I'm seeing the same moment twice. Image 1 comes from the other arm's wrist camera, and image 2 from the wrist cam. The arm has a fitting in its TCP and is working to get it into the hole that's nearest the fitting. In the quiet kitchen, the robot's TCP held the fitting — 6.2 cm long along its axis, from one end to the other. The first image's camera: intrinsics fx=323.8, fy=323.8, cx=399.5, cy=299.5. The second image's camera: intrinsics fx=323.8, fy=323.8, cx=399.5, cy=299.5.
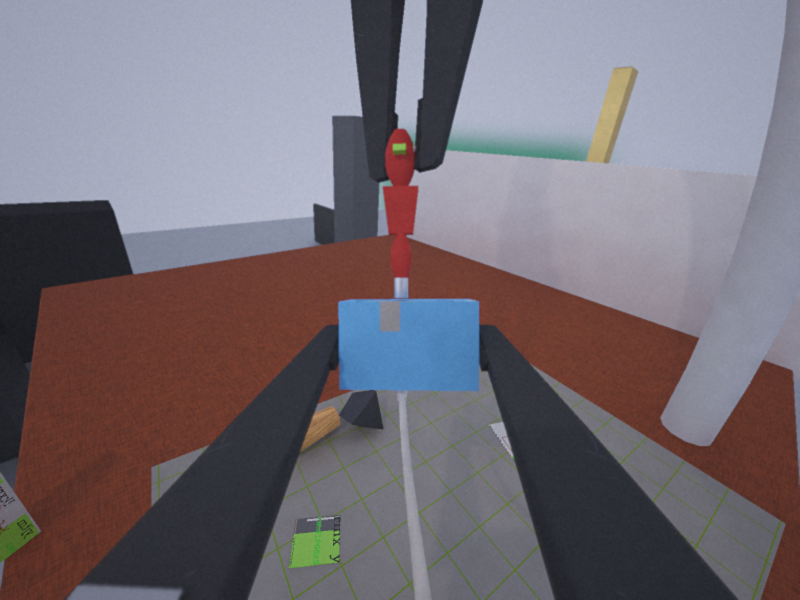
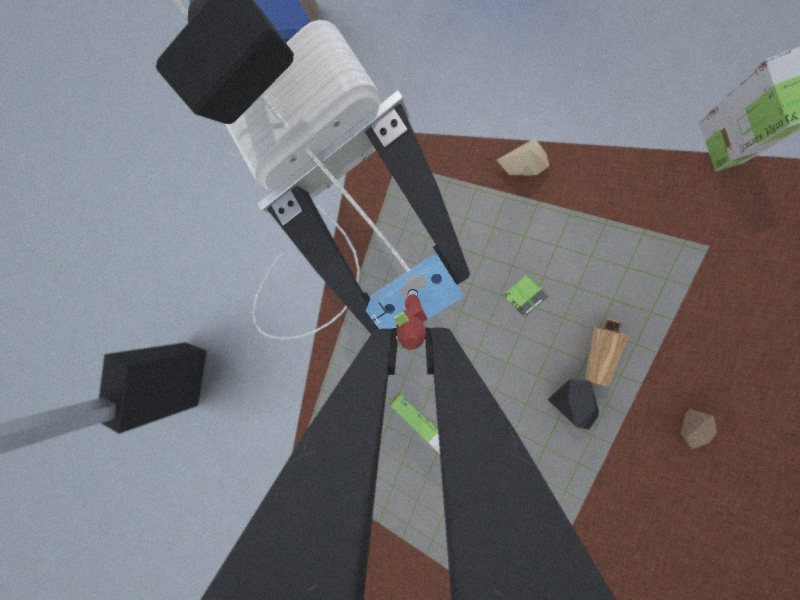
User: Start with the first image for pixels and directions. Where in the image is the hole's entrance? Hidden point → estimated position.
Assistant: [401, 300]

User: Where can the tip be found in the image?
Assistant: [401, 297]

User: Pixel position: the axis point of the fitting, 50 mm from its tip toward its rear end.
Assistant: [400, 165]

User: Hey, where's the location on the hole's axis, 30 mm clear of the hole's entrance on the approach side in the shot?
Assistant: [401, 221]

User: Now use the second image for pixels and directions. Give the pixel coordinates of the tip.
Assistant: [412, 294]

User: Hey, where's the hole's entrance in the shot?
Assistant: [412, 294]

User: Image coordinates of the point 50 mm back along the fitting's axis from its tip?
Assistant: [411, 330]

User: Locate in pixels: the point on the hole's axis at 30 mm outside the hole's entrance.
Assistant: [412, 312]

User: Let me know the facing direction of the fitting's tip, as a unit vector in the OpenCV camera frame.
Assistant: [0.05, -0.31, 0.95]

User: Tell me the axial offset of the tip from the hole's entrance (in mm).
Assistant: 1.1 mm

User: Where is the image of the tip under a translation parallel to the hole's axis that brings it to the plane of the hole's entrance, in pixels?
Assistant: [412, 294]

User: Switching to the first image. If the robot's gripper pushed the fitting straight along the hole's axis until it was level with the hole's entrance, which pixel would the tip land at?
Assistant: [401, 300]
